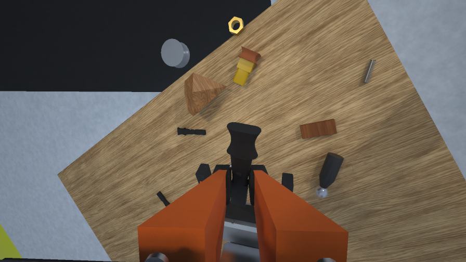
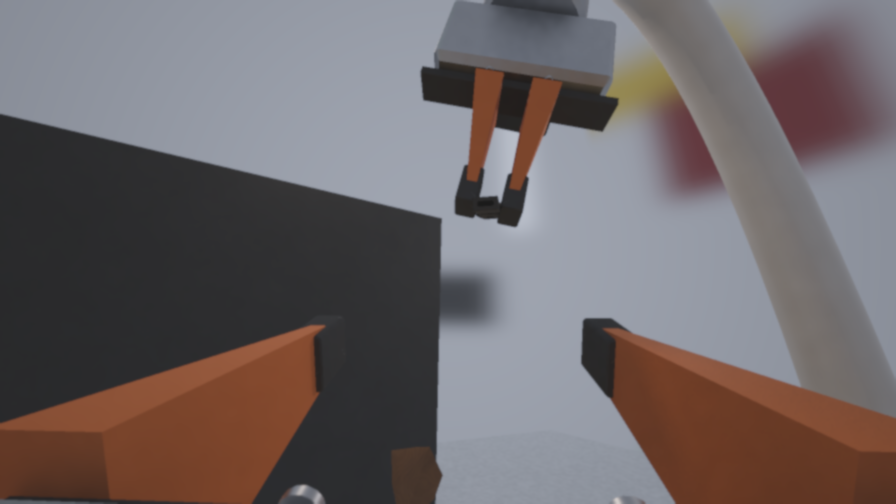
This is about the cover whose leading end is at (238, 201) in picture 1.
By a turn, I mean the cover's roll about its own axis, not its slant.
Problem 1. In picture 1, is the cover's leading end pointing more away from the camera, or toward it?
away
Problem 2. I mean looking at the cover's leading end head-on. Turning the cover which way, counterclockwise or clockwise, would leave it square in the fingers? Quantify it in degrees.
15.4° clockwise
